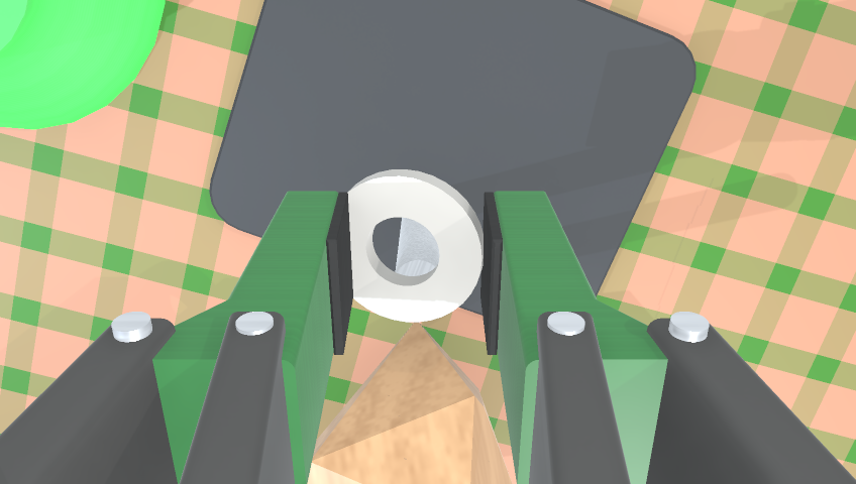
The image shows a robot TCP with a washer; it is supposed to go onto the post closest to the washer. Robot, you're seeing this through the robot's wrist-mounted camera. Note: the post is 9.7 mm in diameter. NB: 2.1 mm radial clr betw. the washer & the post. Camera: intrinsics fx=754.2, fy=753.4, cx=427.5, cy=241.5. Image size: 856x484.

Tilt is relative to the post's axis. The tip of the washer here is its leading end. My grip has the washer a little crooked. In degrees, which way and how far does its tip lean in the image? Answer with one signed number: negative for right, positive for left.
-13°
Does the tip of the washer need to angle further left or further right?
Further left
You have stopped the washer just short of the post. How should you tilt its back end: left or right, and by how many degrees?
Right, 13°
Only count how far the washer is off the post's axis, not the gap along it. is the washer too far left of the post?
yes
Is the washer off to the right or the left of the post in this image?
The left
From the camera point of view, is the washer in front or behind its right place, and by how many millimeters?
In front, 10 mm
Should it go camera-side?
No.
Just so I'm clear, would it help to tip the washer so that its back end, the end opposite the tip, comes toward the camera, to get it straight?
Yes
